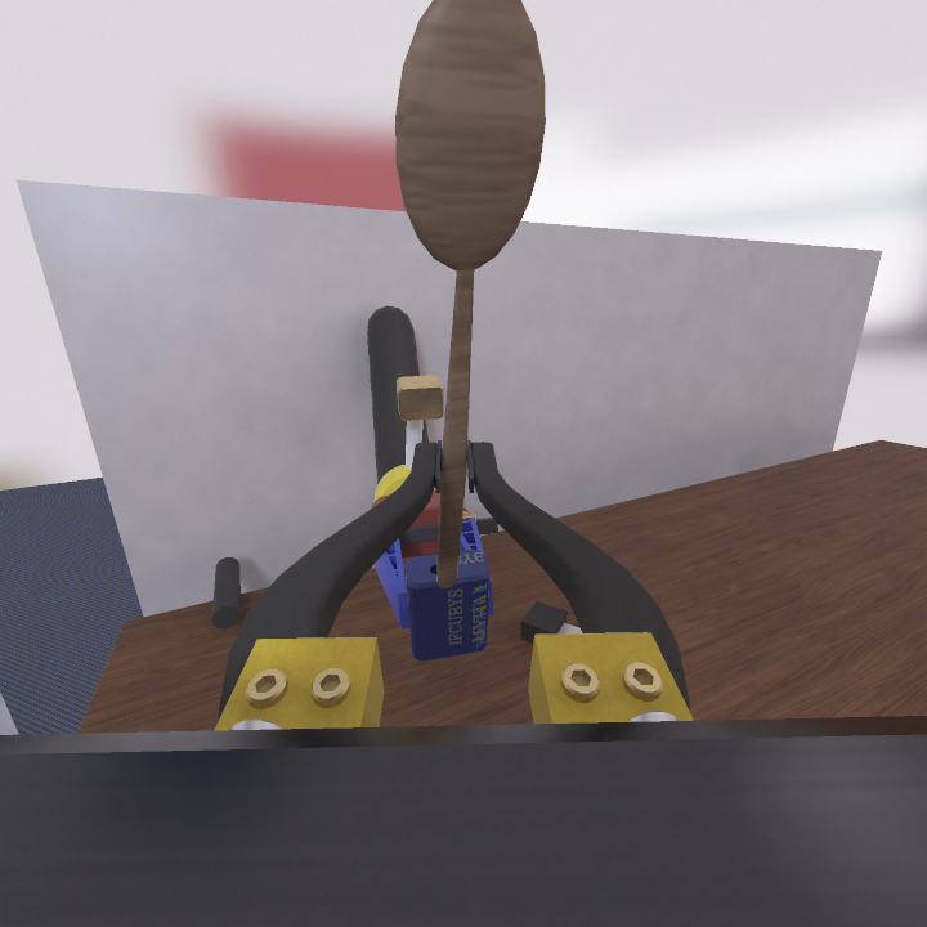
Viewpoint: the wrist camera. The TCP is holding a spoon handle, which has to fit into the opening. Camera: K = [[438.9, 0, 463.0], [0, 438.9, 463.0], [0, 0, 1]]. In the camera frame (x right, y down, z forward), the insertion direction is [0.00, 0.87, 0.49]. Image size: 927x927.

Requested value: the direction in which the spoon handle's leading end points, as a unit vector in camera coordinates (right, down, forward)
[-0.06, 0.74, 0.67]

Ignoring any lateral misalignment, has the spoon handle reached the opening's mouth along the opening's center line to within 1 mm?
yes

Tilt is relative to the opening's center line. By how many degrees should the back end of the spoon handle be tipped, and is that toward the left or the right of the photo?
2°, toward the left.

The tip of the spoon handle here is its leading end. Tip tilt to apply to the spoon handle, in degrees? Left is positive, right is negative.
-2°

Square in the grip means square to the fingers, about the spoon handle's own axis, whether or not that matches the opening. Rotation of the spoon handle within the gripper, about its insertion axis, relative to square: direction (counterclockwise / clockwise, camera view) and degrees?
counterclockwise, 19°

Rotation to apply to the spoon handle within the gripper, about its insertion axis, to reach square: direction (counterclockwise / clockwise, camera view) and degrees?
clockwise, 19°

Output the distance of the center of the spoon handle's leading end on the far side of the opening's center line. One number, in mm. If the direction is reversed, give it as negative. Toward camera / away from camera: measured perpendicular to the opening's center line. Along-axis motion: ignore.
-9.9

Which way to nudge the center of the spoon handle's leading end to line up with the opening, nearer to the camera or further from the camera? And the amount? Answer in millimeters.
9.9 mm further

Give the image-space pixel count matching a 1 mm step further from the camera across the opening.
1.7

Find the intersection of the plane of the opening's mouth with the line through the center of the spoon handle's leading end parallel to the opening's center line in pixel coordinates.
(446, 586)

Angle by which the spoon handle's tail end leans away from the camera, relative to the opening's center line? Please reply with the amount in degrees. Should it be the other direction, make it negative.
-13

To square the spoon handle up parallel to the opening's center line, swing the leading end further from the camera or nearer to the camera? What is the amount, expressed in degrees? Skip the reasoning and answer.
13° nearer

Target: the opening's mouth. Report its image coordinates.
(442, 568)

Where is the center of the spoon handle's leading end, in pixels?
(446, 585)

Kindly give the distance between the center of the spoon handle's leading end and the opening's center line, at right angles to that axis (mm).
10.1
